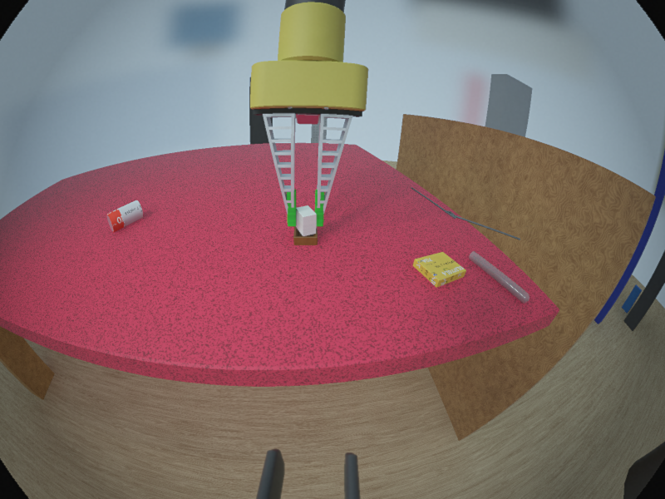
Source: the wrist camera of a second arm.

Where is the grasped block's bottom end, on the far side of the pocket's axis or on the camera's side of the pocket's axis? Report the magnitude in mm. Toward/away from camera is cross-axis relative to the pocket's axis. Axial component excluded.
Can't tell exactly from this view: probably between 10 mm to the camera's side and 1 mm to the far side. I'd look again from closer, or from another side.
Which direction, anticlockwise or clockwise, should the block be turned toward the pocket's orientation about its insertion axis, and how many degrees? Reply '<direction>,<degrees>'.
clockwise,23
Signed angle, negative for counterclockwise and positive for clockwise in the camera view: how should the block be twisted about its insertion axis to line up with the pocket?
23°
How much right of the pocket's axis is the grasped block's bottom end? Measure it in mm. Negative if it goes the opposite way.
0
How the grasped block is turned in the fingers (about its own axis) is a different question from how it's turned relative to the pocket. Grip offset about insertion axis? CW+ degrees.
-23°
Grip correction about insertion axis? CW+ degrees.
+23°
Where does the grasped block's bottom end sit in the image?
[305, 230]
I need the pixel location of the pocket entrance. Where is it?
[305, 230]
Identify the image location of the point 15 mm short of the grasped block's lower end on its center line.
[305, 219]
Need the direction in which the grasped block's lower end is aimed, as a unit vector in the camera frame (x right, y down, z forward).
[-0.06, 0.81, 0.59]
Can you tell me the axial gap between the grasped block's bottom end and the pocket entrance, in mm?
2
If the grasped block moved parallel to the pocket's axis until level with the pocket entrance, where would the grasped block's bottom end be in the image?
[305, 231]
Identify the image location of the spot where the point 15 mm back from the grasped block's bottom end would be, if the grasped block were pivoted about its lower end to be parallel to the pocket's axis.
[305, 218]
